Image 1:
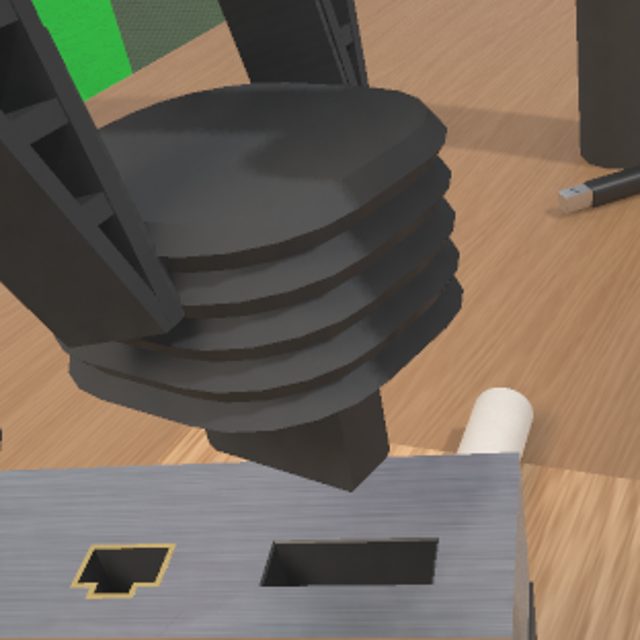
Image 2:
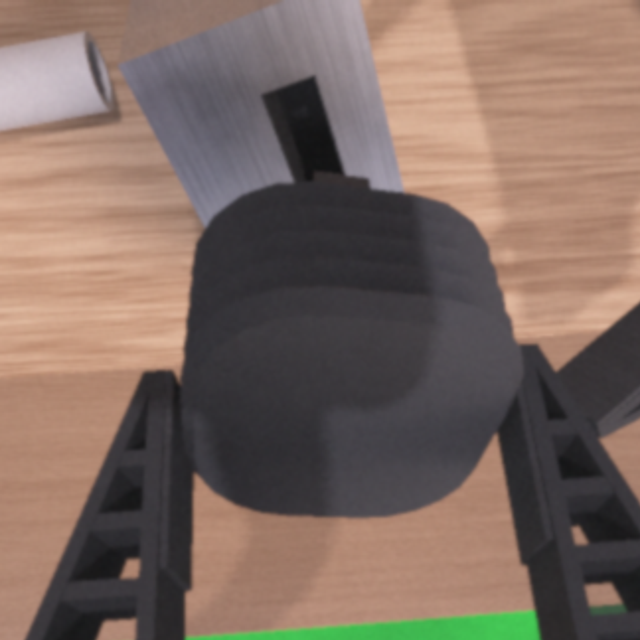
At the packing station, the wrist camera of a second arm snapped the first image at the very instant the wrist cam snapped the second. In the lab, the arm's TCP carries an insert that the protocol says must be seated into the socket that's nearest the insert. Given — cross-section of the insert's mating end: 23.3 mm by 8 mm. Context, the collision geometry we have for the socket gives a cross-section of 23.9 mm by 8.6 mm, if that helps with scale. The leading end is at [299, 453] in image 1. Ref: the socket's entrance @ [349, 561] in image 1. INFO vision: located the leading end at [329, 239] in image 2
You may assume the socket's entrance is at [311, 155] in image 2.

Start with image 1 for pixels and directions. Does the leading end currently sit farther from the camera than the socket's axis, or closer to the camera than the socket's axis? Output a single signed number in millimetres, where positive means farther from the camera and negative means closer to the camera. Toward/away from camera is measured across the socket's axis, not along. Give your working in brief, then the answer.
Image 1: leading end at [299, 453], socket at [349, 561]
Image 2: leading end at [329, 239], socket at [311, 155]
Let g be the gap along the axis, d the offset away from image 1's camera, and s the offset to the right in image 1
s ≈ -3.0 mm
In image 1 it looks 14.9 mm out along the axis: 0.73 g + 0.69 d + 0.01 s = 14.9
In image 2 it looks 0.9 mm across the axis (right is positive): -0.87 d - 0.5 s = 0.9
Solving: g = 19.8 mm, d = 0.7 mm
=> 0.7
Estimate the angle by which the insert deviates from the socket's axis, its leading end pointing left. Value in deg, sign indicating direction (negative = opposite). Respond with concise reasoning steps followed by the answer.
Leading end at [299, 453]
30 mm back along its center line: [245, 232]
If it were straight, that would be at [241, 237]
The difference has a component of 5.3 px right
At about 9.27 px/mm, that's 5.3 / 9.27 = 0.6 mm
Its back end leans asin(0.6 / 30) = 1° that way, so its leading end points left
=> 1
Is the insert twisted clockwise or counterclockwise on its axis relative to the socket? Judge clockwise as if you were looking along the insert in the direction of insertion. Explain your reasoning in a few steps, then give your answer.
Across its leading end, its midline runs from [280, 470] to [316, 437]
Matched to the socket, that would run from [292, 472] to [304, 436]
So it's rolled about 26° clockwise
=> clockwise
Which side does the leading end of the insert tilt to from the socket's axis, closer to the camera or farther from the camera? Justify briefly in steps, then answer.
Leading end at [299, 453]
30 mm back along its center line: [245, 232]
If it were straight, that would be at [241, 237]
The difference has a component of 4.2 px farther from the camera
At about 3.88 px/mm, that's 4.2 / 3.88 = 1.1 mm
Its back end leans asin(1.1 / 30) = 2° that way, so its leading end points closer to the camera
=> closer
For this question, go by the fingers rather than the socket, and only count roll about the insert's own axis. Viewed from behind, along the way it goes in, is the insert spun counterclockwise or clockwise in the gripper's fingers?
clockwise
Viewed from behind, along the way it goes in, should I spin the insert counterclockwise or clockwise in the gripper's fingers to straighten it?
counterclockwise
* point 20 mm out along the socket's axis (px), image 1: [322, 451]
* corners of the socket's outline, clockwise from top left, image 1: [275, 542], [436, 538], [430, 582], [261, 584]
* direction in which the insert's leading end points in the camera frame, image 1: [0.13, 0.78, 0.62]
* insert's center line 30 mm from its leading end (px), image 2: [342, 378]
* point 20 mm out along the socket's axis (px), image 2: [322, 224]
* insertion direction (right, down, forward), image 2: [-0.11, -0.81, 0.58]
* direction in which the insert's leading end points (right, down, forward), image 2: [-0.07, -0.81, 0.58]
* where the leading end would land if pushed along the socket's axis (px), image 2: [319, 171]
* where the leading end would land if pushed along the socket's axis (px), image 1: [328, 563]
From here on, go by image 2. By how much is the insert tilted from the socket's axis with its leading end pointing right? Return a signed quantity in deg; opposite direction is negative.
2
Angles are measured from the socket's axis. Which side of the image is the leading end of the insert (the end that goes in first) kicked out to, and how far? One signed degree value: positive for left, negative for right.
-2°
